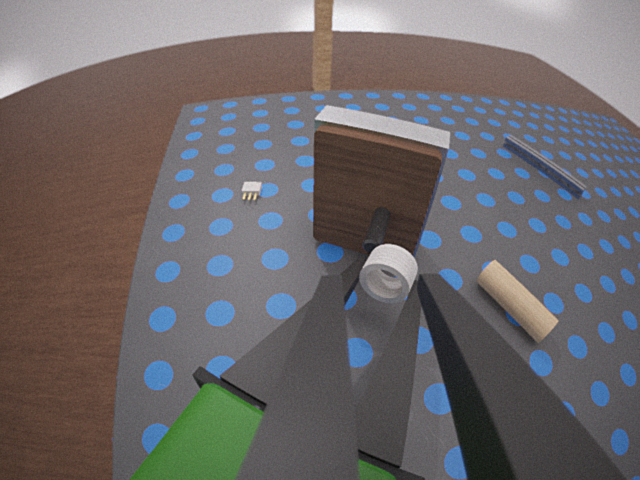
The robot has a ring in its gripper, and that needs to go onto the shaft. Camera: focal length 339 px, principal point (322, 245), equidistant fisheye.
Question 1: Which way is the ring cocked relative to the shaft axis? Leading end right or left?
right
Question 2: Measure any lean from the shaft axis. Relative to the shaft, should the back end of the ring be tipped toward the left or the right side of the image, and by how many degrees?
Toward the right side, 8 degrees
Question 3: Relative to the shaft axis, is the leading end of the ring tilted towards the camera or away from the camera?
away
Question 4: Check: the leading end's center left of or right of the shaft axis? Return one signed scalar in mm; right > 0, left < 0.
15.7
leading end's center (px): (393, 264)
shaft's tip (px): (371, 248)
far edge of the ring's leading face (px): (387, 280)
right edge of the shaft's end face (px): (378, 250)
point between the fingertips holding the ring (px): (390, 272)
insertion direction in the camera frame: [0.33, -0.69, 0.64]
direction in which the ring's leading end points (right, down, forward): [0.45, -0.58, 0.67]
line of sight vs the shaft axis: 47°
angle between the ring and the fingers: 0°
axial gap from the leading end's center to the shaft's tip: 7.7 mm
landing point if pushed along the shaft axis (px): (396, 255)
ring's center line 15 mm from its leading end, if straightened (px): (388, 284)
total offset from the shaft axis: 15.7 mm
